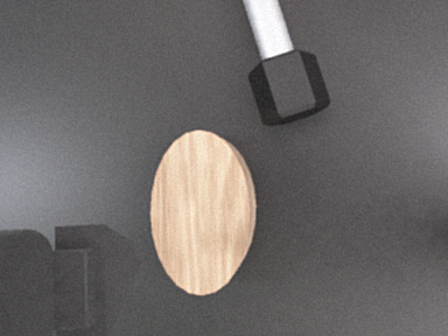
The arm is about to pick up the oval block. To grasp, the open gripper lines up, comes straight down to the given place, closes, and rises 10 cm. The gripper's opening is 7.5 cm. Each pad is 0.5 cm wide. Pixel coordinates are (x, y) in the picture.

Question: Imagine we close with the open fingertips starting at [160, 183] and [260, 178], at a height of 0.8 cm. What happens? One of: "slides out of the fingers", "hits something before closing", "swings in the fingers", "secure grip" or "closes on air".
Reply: secure grip
